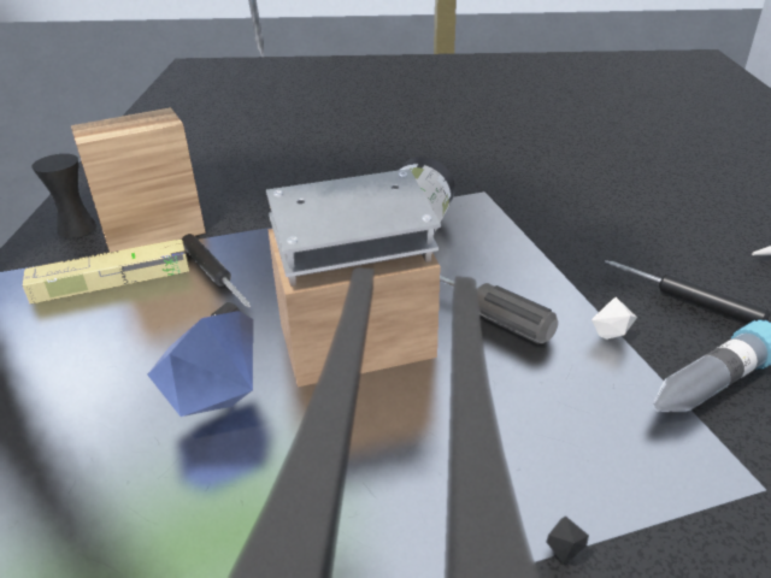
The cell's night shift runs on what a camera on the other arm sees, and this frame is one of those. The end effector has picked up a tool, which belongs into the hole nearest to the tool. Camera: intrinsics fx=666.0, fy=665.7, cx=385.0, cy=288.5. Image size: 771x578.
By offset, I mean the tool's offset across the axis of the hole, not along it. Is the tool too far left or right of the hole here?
left

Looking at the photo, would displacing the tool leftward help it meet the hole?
No

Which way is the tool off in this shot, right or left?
It's off to the left.

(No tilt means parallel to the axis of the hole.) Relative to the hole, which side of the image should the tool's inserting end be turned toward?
Left

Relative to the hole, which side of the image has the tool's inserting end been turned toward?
Right

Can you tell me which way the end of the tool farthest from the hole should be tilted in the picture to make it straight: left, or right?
Right
